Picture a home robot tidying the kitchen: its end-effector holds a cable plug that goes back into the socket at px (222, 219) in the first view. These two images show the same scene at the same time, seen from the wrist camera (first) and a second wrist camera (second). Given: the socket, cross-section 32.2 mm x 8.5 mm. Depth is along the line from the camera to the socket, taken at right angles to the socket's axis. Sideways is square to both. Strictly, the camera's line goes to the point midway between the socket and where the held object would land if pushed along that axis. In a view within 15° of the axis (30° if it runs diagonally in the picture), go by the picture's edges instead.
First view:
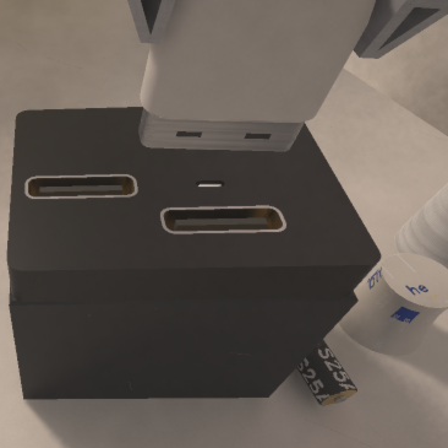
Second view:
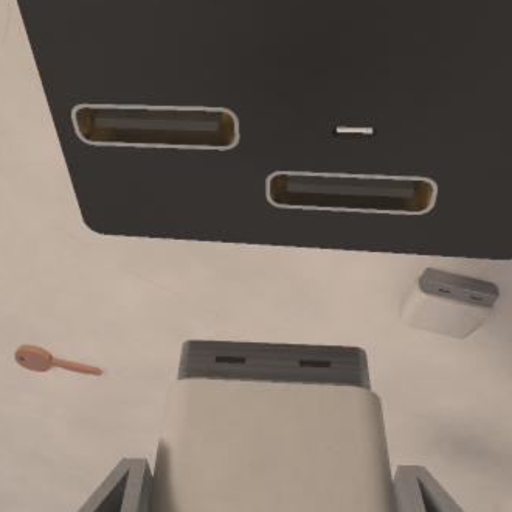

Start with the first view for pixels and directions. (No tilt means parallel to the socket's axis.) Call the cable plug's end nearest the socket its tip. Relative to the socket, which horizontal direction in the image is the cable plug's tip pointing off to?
Left
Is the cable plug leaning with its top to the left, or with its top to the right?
Top to the right
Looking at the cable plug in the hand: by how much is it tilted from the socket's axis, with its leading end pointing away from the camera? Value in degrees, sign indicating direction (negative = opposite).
-2
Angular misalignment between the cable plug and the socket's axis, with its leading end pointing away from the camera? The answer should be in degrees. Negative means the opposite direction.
-2
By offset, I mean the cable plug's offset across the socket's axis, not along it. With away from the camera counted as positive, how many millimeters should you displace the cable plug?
14 mm
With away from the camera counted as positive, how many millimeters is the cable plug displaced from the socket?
-14 mm
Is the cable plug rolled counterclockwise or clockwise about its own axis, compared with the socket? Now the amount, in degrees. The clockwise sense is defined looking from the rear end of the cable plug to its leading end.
0°
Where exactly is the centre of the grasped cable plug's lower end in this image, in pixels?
(213, 139)
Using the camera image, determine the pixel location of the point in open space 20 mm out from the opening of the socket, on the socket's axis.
(246, 160)
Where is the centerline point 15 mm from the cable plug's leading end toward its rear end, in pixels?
(240, 69)
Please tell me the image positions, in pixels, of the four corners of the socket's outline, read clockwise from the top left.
(162, 210), (275, 207), (285, 229), (166, 231)
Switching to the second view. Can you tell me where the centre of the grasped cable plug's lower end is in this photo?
(272, 355)
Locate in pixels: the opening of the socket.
(349, 193)
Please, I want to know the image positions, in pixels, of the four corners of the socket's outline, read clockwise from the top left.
(269, 173), (434, 181), (428, 212), (270, 204)
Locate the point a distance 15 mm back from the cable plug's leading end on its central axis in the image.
(271, 444)
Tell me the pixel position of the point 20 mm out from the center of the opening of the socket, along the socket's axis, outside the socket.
(352, 270)
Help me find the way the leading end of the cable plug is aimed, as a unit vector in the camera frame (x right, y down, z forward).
[0.09, -0.61, 0.79]
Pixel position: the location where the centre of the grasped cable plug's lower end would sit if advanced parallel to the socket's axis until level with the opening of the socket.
(283, 219)
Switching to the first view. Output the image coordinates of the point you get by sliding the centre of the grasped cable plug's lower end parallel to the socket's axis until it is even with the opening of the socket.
(179, 243)
